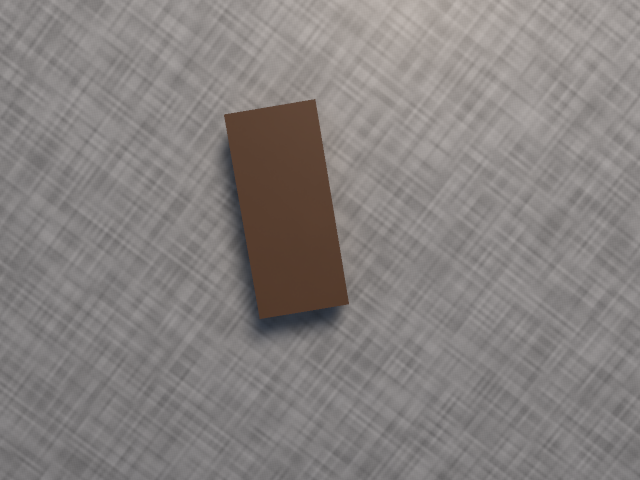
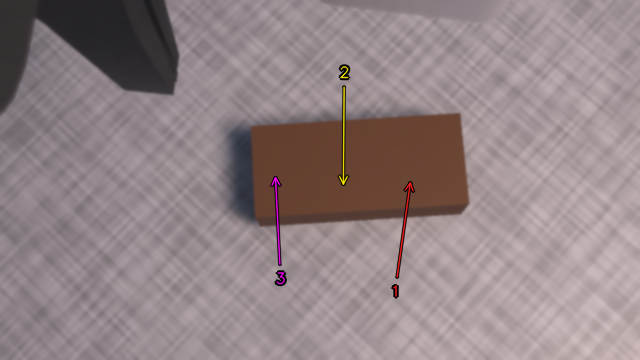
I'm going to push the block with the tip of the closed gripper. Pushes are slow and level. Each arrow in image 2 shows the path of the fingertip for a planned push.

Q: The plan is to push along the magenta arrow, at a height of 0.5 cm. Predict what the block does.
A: It slides, and turns clockwise by about 25° (seen from above).
